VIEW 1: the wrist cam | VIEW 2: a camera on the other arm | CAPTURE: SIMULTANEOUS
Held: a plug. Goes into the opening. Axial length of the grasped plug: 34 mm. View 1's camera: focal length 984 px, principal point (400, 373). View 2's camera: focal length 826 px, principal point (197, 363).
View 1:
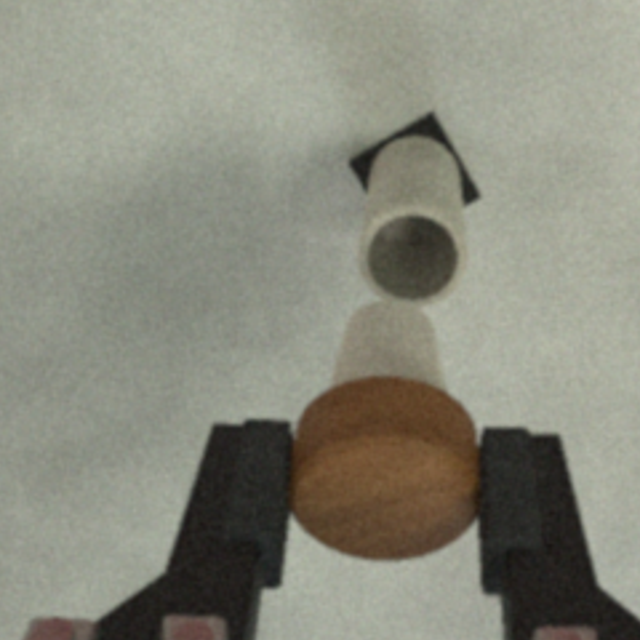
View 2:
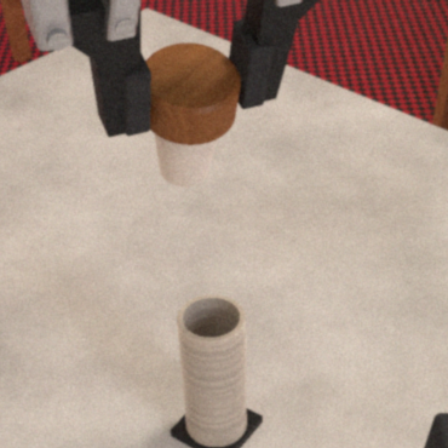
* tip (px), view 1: (389, 335)
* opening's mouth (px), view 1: (412, 258)
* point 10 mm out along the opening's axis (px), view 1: (412, 276)
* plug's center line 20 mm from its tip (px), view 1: (386, 428)
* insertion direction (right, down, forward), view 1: [0.02, -0.46, 0.89]
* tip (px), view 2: (183, 168)
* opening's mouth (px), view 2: (211, 317)
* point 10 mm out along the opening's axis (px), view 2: (210, 294)
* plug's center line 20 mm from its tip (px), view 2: (187, 116)
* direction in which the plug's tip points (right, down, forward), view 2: [-0.07, 0.48, 0.87]
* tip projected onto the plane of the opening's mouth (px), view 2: (193, 305)
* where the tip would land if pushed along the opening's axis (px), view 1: (397, 221)
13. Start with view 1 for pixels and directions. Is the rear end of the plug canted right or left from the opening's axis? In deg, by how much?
1° right
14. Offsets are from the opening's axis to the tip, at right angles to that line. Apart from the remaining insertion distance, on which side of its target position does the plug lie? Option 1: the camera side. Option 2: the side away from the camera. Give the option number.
1
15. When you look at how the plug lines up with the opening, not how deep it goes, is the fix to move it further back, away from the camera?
Yes
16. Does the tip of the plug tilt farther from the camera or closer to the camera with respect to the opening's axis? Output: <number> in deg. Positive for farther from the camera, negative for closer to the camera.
-16
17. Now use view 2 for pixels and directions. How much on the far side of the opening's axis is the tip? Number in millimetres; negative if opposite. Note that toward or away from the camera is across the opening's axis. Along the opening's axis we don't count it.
+6.4
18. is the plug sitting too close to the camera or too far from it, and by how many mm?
too far from the camera, 6.4 mm
